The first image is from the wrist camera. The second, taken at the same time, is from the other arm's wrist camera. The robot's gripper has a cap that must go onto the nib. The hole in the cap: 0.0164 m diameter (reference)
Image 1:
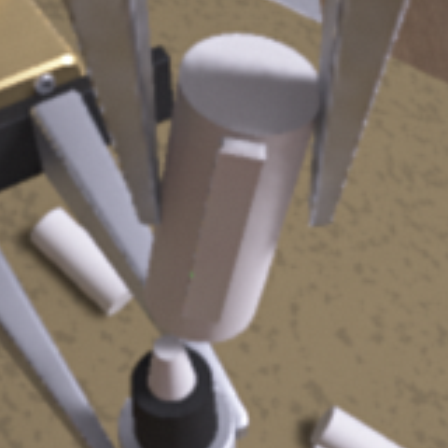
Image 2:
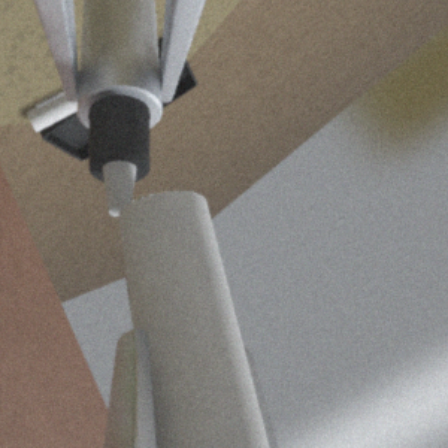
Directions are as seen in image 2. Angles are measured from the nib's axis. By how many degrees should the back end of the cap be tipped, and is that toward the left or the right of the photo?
8°, toward the left.
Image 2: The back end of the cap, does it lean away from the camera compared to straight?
Yes
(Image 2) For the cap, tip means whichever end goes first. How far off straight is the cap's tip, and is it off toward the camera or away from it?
5°, toward the camera
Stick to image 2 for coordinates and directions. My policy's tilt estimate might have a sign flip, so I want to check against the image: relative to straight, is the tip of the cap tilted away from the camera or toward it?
The tip is tilted toward the camera.
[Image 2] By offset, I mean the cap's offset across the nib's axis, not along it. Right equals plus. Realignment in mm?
-9 mm
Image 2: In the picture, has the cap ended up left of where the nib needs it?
No
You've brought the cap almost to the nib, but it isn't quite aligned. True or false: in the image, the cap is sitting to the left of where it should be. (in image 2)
False
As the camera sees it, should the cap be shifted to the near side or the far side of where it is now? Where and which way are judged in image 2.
the far side
